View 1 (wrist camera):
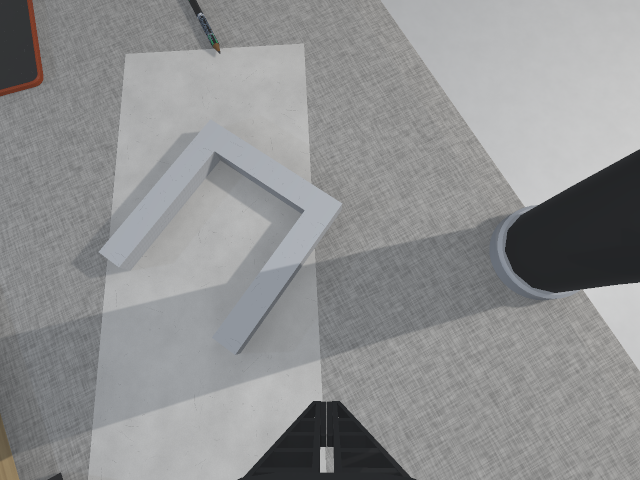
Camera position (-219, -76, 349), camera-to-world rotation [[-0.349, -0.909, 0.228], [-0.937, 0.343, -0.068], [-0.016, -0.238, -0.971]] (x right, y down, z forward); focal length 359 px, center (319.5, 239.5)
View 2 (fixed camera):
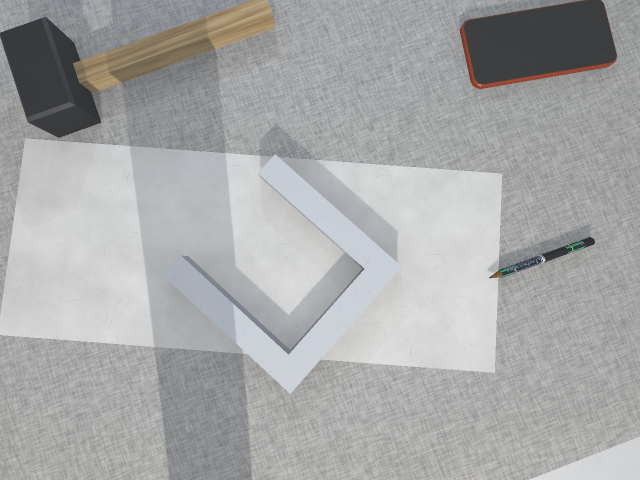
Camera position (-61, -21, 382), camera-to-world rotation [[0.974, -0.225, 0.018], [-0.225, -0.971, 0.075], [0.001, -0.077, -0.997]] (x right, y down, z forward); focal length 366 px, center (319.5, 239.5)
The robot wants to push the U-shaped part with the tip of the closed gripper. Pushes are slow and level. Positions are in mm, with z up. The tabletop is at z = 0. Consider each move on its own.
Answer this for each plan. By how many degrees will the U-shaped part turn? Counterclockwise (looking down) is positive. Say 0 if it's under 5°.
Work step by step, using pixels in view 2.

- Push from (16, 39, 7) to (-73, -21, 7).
Center of mass: (296, 282)
Path: (378, 195) to (307, 270)
The line of the push goes through the center of mass.
That leaves almost no lever to turn it.
Answer: 0

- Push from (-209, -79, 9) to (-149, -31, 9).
Center of mass: (296, 282)
Path: (187, 358) to (236, 296)
Looking along the push, its line passes 39 mm left of the center of mass.
Pushing on the left turns it clockwise.
Answer: -9

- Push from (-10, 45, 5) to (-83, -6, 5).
Center of mass: (296, 282)
Path: (352, 194) to (295, 258)
Looking along the push, its line passes 18 mm right of the center of mass.
Pushing on the right turns it counterclockwise.
Answer: 11
